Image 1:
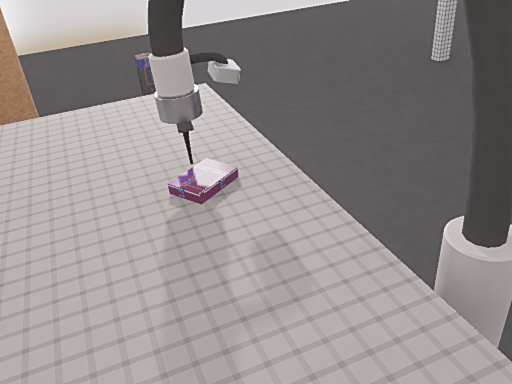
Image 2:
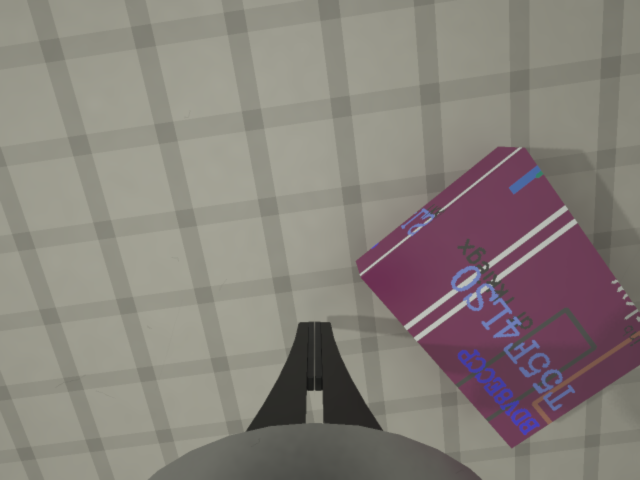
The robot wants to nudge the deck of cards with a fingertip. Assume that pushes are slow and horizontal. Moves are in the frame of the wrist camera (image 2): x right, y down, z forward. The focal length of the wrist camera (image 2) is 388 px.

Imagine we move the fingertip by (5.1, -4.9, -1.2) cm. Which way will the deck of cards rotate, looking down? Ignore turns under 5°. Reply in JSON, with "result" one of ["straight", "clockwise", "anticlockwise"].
{"result": "clockwise"}

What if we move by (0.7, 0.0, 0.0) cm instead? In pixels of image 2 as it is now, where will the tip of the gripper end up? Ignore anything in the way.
(333, 325)

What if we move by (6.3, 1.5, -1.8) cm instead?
(496, 380)

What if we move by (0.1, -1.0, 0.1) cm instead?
(317, 300)
